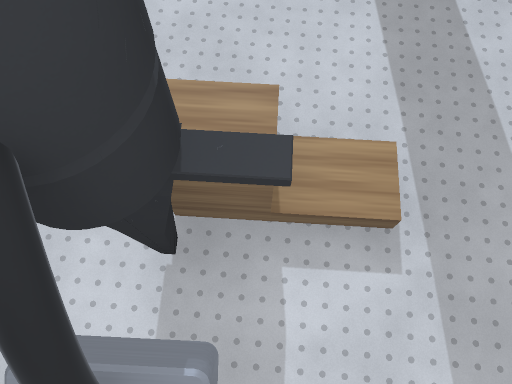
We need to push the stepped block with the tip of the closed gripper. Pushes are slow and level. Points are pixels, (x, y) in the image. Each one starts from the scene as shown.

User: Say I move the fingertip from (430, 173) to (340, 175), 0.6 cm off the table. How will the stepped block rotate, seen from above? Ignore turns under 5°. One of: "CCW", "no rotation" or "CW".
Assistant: no rotation

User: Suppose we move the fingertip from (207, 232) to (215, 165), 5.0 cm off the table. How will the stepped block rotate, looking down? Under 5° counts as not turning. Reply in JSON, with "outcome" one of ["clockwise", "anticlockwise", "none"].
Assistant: {"outcome": "clockwise"}

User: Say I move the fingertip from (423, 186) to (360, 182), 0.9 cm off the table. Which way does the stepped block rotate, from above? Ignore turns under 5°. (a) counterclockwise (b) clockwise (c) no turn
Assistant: c

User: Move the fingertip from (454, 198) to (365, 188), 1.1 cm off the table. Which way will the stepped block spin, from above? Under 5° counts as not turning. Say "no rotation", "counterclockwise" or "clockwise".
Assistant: no rotation

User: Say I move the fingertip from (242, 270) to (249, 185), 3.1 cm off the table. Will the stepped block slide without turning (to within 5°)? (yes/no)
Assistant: yes

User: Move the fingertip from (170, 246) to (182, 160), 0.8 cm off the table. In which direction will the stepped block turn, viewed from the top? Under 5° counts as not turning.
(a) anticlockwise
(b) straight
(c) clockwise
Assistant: c

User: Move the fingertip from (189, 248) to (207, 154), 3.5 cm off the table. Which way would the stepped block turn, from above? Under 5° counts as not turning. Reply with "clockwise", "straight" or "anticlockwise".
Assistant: clockwise

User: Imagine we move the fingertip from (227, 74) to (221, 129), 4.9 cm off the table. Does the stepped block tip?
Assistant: No

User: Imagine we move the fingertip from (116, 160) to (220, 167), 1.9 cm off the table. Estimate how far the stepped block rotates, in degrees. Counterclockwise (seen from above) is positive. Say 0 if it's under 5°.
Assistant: 0

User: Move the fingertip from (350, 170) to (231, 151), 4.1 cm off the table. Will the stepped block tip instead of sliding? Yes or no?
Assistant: No
